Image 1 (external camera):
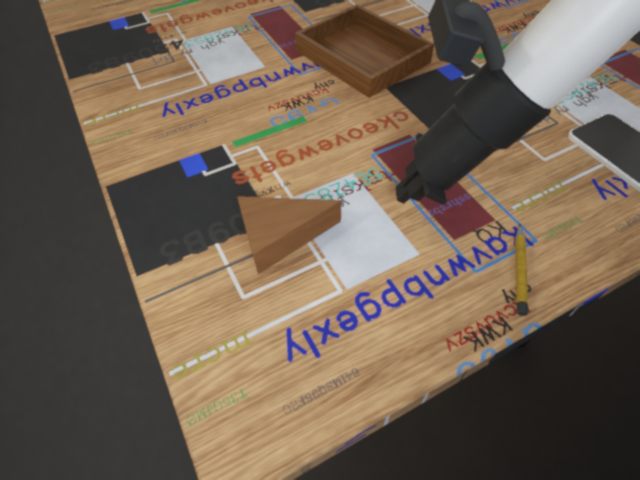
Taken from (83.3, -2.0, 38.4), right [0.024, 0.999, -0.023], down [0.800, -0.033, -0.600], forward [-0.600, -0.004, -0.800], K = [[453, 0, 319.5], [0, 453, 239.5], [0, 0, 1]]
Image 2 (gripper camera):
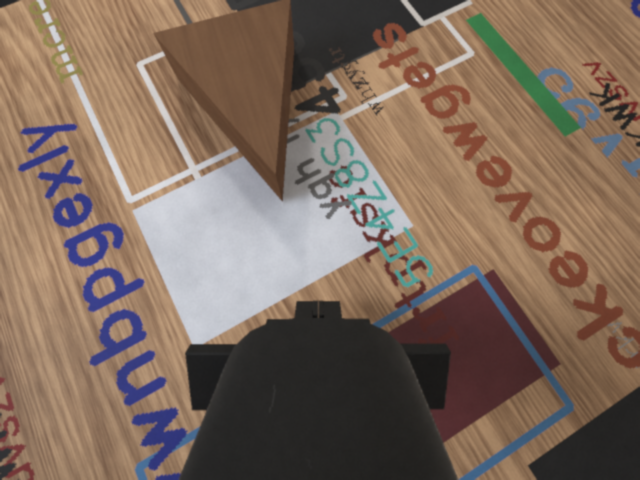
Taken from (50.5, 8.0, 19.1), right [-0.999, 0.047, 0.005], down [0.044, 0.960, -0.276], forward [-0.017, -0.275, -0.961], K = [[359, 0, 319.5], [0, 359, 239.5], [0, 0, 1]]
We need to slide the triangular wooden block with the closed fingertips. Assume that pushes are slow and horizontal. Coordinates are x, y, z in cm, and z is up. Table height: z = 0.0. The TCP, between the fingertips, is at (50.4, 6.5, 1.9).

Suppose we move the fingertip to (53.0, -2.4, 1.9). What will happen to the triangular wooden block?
It slides along with almost no turn.

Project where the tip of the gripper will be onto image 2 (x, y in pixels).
(263, 145)

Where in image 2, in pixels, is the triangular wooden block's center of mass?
(245, 86)

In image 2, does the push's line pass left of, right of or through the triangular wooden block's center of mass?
Through it
